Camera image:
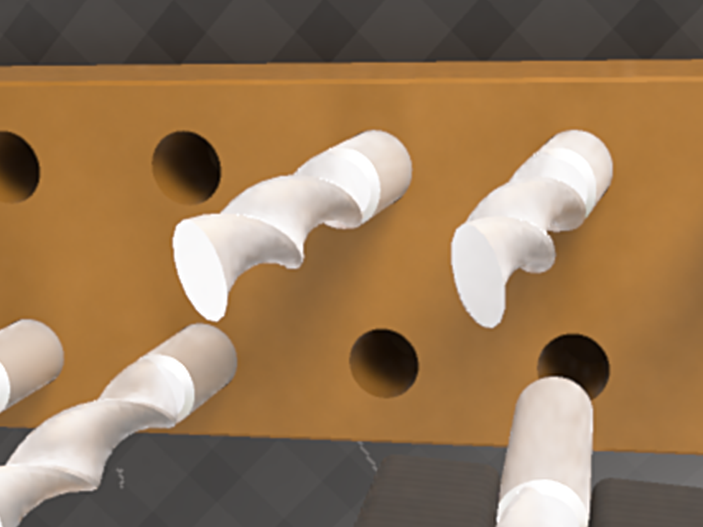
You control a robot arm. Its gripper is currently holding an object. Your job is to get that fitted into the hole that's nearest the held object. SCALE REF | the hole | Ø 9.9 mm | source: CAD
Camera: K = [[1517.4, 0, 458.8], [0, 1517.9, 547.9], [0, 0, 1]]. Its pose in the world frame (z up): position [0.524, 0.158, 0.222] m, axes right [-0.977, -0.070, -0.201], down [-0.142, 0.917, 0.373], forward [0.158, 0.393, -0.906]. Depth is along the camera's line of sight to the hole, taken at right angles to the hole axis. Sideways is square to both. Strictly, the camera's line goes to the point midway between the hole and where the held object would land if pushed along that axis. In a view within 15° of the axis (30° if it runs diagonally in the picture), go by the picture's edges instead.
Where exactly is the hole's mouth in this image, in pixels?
(573, 369)

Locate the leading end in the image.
(554, 412)

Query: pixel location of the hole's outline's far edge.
(557, 400)

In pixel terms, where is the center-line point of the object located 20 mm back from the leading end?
(547, 466)

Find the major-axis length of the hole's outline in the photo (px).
74

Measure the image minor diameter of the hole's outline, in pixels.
70

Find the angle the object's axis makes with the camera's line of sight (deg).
18

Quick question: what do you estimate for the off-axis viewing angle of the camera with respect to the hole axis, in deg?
17

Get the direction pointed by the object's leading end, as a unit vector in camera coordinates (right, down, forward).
[0.09, -0.38, 0.92]

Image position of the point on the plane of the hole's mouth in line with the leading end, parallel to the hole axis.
(572, 374)

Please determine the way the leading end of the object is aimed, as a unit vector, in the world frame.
[0.11, 0.00, -0.99]

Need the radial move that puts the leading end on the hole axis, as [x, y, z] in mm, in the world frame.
[0.0, -0.7, 0.0]

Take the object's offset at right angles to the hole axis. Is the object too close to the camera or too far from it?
Too far
